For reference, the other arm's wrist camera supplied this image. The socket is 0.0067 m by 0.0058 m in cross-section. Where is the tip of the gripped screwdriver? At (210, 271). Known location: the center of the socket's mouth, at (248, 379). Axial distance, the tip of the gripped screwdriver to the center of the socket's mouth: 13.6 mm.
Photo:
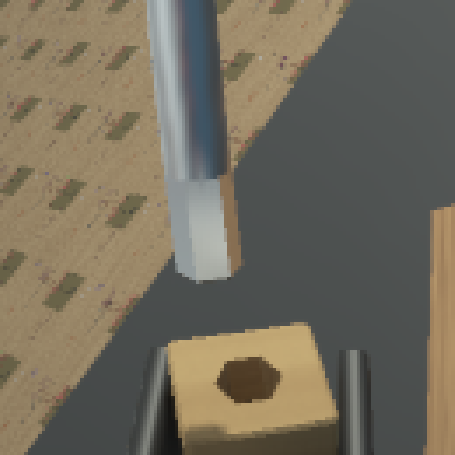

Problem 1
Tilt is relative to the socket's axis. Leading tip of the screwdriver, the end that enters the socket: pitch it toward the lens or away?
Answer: Away
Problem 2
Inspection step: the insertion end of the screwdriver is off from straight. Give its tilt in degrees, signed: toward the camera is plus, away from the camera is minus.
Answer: 19°
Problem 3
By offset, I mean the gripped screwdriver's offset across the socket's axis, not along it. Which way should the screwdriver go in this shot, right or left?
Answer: It should go right.
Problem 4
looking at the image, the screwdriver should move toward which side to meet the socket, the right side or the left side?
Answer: the right side
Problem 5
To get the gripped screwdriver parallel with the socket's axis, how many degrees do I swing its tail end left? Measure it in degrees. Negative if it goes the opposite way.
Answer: -1
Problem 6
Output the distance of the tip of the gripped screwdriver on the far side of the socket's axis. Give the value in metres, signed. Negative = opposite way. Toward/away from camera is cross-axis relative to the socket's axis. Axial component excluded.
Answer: 0.0020
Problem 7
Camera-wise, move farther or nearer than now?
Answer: Nearer
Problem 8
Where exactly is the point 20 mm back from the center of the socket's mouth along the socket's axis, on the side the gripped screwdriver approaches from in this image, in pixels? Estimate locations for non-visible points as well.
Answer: (232, 231)
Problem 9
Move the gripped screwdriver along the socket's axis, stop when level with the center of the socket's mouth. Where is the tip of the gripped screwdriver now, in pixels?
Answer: (223, 366)
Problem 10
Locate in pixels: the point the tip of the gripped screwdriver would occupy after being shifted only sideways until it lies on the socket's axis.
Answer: (238, 284)
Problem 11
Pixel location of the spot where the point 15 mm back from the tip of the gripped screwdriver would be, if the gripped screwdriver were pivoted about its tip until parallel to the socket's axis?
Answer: (195, 140)
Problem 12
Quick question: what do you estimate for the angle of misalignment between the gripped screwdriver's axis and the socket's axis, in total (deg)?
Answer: 19°
